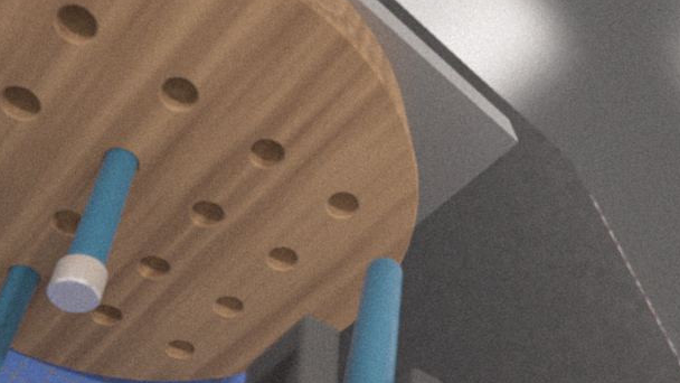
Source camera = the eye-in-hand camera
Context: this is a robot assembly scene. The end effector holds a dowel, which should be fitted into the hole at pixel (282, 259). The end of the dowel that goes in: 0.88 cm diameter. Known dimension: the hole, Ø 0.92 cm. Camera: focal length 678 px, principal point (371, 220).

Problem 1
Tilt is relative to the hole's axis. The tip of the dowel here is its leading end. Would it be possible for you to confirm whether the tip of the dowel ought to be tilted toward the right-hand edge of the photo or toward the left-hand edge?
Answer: It ought to be tilted toward the left-hand edge.
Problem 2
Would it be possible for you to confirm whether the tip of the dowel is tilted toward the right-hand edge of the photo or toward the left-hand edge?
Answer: It is tilted toward the right-hand edge.
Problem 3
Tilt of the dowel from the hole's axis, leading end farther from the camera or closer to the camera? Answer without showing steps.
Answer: farther
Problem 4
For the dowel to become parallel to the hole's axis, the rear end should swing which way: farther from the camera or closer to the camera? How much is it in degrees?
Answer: 18.4° farther
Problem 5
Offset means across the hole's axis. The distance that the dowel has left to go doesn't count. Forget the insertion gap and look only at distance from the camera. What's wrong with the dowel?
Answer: Too close to the camera.
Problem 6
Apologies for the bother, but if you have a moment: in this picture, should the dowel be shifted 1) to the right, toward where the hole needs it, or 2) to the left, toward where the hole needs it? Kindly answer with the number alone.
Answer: 2
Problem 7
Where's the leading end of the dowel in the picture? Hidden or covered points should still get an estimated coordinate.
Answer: (383, 273)
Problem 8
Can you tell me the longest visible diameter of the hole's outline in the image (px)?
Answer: 29
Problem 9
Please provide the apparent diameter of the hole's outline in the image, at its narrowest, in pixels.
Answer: 21
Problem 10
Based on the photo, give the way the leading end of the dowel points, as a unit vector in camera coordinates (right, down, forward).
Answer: [0.08, -0.37, 0.92]
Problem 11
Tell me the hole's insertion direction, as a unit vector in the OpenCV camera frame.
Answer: [-0.08, -0.65, 0.76]
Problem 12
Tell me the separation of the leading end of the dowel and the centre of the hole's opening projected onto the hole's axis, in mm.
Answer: 46.0
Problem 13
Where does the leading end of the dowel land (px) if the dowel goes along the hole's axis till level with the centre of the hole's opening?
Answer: (369, 160)
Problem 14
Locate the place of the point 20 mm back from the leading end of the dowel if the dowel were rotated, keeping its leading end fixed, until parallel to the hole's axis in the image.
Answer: (392, 339)
